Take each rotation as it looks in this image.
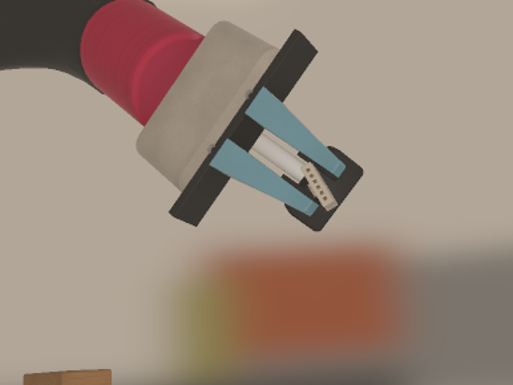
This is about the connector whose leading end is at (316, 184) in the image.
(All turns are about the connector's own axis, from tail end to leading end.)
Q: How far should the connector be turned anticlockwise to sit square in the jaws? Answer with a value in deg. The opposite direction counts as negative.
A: 23
